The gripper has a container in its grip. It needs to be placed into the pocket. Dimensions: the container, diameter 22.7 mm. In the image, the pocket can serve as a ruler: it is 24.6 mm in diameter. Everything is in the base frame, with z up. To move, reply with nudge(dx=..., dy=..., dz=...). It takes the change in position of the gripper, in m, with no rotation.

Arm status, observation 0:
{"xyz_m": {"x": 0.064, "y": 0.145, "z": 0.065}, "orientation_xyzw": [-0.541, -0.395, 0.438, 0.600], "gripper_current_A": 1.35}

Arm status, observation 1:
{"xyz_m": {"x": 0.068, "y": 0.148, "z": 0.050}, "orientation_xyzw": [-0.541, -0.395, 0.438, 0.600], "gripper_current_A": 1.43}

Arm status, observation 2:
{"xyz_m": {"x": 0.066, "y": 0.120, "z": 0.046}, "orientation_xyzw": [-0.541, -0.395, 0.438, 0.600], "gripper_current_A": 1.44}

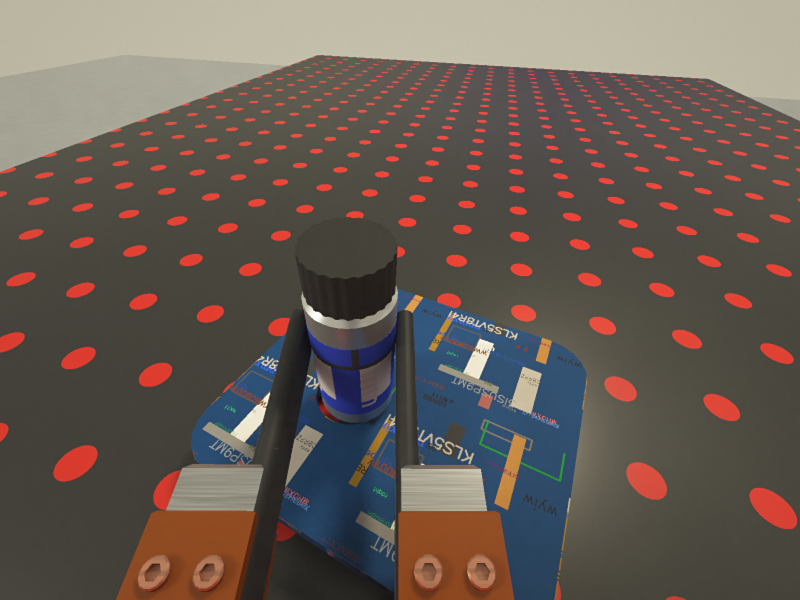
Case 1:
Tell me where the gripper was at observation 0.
{"x": 0.064, "y": 0.145, "z": 0.065}

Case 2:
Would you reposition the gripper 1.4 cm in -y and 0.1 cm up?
nudge(dx=0.000, dy=-0.014, dz=0.001)
